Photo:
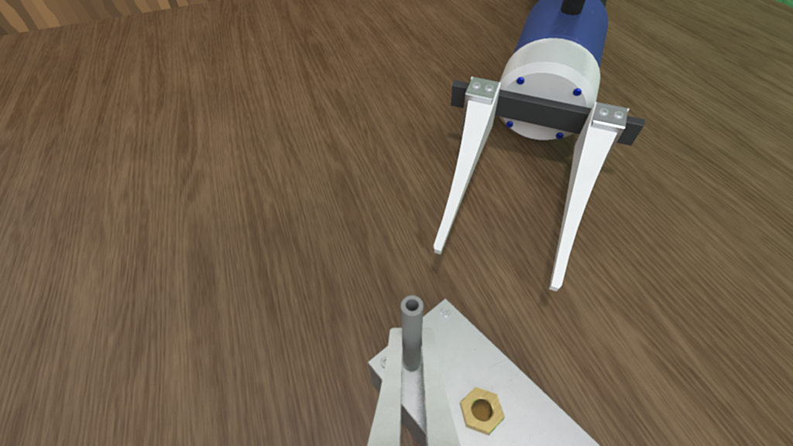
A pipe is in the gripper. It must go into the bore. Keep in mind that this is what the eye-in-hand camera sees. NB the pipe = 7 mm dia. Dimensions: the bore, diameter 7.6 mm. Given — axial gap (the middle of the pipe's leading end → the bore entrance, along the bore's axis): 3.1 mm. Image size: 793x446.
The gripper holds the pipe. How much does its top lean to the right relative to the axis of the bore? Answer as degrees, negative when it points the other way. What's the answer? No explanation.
0

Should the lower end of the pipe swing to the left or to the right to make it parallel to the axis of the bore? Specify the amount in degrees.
0 degrees

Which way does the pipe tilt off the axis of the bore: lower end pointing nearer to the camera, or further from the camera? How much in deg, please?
1 degree further

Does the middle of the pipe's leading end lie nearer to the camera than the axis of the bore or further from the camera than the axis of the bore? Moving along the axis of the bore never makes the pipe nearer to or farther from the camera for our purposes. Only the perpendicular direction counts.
Further

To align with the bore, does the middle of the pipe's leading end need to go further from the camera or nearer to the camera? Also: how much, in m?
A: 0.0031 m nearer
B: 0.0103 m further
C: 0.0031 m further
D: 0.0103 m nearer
D

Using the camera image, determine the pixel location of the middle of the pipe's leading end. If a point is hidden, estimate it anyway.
(411,358)

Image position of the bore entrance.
(482,409)

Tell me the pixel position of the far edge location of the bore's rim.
(483,398)

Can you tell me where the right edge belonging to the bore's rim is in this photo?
(492,411)

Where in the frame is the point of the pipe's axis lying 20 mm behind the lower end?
(412,338)

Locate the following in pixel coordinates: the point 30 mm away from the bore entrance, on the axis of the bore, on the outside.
(495,382)

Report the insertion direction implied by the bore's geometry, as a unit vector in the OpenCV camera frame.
[0.03, 0.64, 0.77]

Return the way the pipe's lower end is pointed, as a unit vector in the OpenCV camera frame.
[0.02, 0.63, 0.78]

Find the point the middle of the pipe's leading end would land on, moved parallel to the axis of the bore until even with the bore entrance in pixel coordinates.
(411,361)
